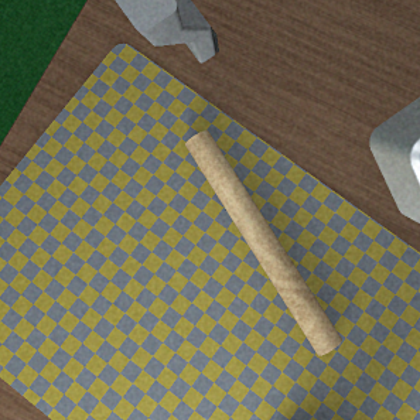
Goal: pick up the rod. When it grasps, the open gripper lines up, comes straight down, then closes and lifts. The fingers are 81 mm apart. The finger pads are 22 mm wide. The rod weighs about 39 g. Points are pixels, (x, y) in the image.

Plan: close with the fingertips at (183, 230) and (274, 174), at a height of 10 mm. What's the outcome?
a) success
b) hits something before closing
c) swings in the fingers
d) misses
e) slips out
a
